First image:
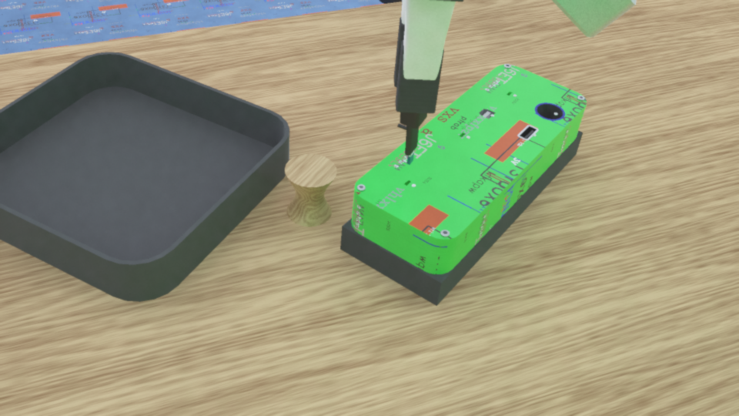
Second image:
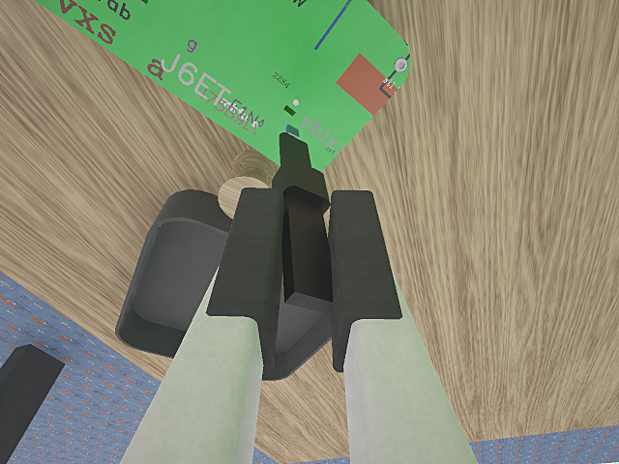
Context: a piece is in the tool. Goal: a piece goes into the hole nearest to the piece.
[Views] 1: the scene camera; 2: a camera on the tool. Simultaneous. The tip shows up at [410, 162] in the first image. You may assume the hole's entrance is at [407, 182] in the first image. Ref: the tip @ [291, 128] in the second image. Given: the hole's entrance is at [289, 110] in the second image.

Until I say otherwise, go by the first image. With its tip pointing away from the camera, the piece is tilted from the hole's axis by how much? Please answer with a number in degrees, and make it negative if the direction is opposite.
5.9

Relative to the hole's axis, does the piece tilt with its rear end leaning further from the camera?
No
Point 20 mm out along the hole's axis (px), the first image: [411, 152]
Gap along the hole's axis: 15 mm
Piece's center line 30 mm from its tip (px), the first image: [413, 117]

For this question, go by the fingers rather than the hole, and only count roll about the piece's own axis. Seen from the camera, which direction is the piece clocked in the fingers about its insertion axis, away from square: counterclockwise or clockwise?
clockwise

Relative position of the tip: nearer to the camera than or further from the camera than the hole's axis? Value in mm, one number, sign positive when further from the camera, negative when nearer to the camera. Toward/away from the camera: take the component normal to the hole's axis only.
-1
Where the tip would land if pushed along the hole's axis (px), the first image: [407, 184]
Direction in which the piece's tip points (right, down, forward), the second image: [-0.10, -0.70, 0.71]

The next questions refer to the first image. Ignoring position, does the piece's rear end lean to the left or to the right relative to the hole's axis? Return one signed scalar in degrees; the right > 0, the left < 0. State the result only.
-2.9
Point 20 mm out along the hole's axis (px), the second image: [286, 133]
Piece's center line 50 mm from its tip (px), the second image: [304, 233]
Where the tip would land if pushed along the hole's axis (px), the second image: [293, 111]
